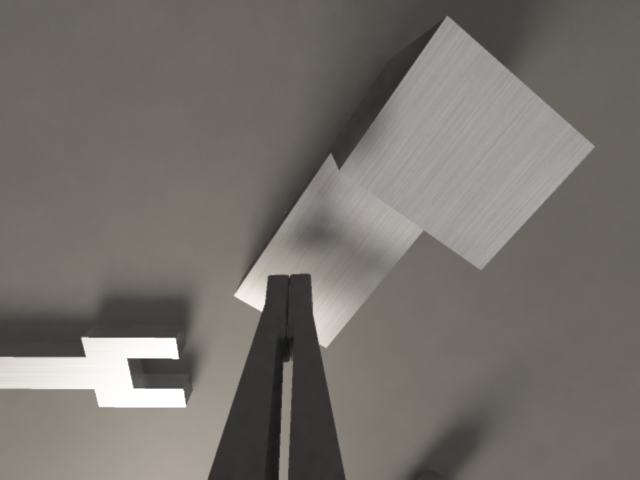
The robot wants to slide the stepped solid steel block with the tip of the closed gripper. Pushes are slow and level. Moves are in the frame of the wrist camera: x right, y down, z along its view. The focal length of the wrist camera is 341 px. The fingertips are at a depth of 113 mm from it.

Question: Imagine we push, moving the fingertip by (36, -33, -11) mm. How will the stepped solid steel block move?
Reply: It slides along with almost no turn.
